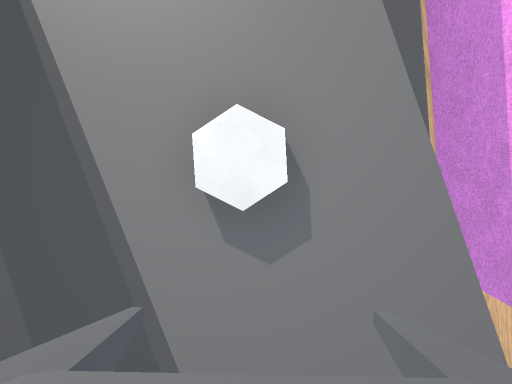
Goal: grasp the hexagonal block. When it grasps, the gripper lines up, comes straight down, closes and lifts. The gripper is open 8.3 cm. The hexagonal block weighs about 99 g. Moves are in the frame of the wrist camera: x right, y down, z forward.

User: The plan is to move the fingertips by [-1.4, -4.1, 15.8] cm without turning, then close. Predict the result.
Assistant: It slips out as the fingers close.

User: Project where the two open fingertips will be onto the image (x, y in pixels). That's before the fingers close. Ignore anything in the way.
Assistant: [184, 195] and [293, 197]
